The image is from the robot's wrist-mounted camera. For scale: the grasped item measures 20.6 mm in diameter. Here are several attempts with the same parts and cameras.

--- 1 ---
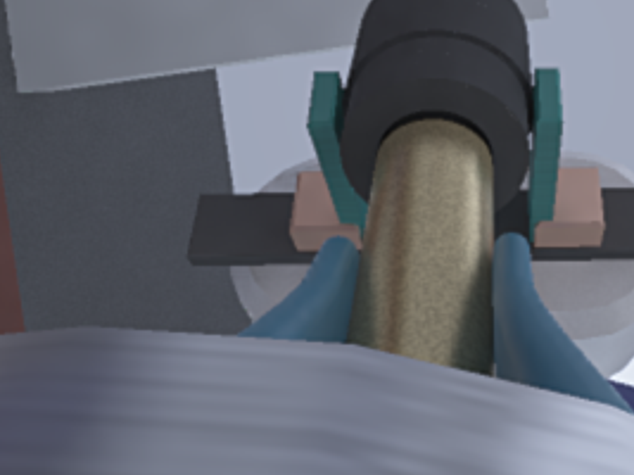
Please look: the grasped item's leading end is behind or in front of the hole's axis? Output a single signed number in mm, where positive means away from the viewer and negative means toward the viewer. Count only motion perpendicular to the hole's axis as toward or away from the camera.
0.0
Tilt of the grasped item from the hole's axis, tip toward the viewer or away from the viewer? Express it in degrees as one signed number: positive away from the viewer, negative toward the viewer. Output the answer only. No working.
0
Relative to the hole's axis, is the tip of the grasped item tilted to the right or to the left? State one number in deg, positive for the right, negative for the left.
0
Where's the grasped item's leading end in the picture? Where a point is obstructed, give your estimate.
(434, 162)
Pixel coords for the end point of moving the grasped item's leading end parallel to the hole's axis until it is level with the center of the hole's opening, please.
(435, 157)
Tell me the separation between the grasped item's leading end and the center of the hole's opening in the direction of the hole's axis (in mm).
1.4

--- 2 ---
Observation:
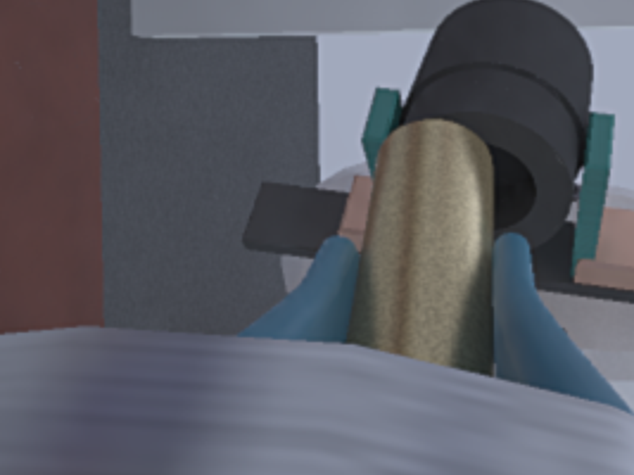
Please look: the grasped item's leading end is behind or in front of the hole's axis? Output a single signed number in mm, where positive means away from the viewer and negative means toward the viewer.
-4.3
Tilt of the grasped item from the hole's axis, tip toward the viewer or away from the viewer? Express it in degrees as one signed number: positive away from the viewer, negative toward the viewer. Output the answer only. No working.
3
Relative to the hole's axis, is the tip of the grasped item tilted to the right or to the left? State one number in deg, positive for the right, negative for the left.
-9
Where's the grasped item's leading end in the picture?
(434, 162)
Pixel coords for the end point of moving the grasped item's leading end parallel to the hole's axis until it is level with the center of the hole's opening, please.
(436, 156)
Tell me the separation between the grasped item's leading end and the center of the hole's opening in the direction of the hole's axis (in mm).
1.6

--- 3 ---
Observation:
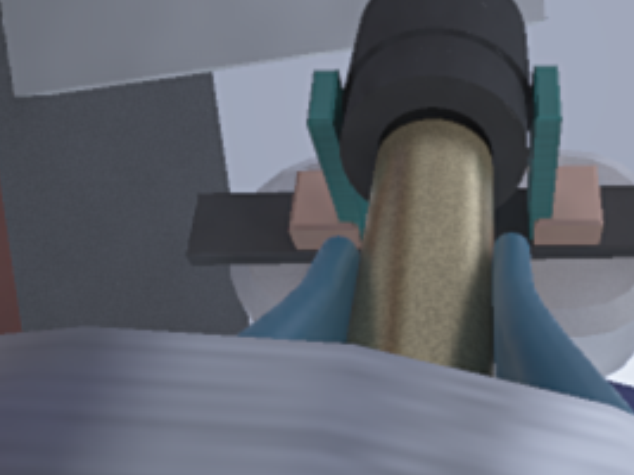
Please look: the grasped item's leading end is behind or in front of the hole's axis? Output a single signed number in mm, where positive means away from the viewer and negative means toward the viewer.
0.1
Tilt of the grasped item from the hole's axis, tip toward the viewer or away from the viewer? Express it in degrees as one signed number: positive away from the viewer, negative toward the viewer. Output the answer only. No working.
0
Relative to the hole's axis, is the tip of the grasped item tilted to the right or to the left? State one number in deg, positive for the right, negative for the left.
0
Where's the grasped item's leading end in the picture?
(434, 162)
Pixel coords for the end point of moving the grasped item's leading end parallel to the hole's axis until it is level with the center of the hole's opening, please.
(435, 155)
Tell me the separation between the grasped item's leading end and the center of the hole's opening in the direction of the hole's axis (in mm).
2.0

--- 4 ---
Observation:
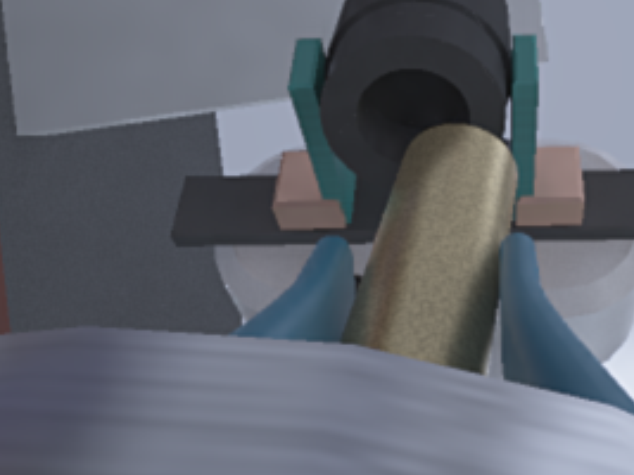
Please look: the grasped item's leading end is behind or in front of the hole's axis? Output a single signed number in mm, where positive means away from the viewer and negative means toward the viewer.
5.1
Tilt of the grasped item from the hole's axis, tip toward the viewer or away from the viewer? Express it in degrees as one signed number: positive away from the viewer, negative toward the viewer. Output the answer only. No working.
-1
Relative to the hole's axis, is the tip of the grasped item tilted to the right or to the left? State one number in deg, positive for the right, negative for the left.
7
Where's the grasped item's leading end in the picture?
(460, 168)
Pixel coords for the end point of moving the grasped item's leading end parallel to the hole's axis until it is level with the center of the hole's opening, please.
(461, 145)
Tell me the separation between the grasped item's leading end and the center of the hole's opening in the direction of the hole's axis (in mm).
7.2

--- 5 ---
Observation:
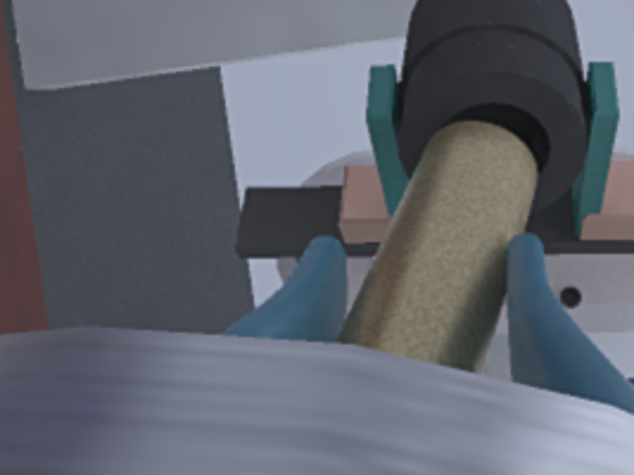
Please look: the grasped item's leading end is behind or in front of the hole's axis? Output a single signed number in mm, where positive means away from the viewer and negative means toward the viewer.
0.2
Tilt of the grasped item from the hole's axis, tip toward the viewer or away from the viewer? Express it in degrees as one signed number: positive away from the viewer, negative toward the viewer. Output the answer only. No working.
0
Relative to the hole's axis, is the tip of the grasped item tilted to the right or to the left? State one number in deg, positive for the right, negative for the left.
13
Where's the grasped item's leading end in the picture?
(481, 164)
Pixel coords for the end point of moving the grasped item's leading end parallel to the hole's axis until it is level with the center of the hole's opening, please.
(482, 150)
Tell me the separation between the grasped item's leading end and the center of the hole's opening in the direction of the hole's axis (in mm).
4.0

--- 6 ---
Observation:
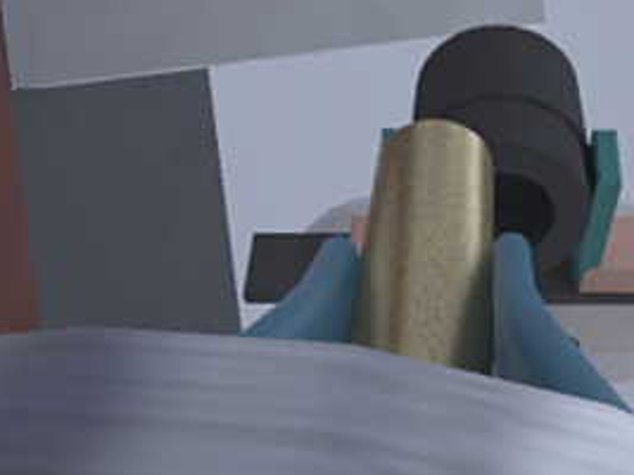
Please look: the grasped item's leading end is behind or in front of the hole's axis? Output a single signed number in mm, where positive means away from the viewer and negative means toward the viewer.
-13.4
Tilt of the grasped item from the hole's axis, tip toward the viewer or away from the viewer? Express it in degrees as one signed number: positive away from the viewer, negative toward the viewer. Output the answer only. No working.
0
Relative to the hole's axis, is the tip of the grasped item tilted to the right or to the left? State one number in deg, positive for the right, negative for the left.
0
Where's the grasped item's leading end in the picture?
(434, 162)
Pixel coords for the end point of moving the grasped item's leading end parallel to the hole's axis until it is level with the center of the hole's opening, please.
(435, 158)
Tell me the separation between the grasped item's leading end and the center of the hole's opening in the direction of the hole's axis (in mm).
1.2
